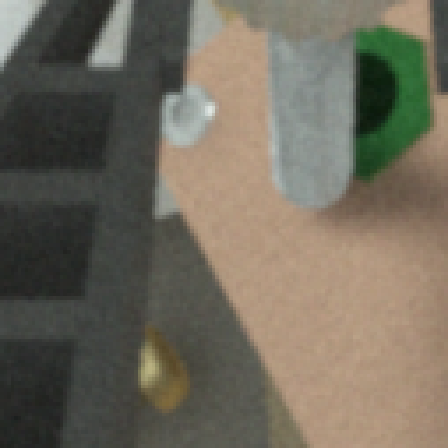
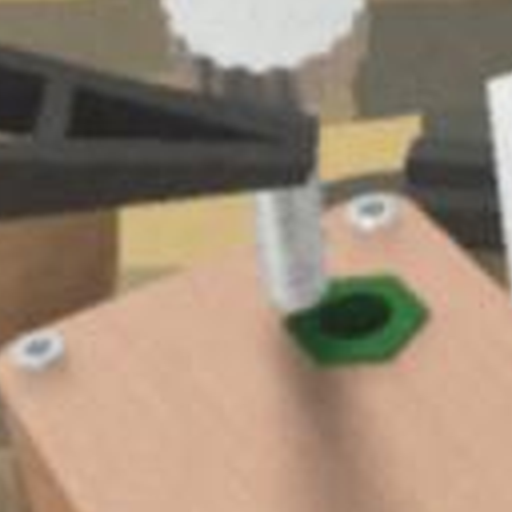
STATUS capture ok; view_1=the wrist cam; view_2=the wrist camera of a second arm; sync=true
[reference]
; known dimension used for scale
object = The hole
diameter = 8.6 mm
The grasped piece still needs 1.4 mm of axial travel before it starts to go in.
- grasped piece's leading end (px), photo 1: (311, 170)
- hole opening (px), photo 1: (359, 93)
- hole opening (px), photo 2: (355, 315)
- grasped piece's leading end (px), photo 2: (295, 282)
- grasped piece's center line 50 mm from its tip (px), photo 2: (265, 7)
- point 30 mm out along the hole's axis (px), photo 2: (316, 91)
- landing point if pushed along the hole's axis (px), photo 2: (297, 292)
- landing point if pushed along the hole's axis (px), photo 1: (316, 174)

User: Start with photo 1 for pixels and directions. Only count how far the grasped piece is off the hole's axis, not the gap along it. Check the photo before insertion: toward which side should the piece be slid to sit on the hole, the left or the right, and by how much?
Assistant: The right, 4.7 mm

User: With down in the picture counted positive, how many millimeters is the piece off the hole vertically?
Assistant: 7.3 mm

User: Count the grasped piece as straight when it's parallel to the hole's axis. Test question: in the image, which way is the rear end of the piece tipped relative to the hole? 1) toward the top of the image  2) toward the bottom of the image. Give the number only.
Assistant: 1

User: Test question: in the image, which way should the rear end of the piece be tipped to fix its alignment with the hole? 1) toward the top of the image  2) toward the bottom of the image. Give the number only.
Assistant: 2

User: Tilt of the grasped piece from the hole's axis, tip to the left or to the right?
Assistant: left

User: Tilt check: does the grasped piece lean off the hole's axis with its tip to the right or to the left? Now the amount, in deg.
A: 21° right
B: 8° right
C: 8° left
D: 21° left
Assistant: D
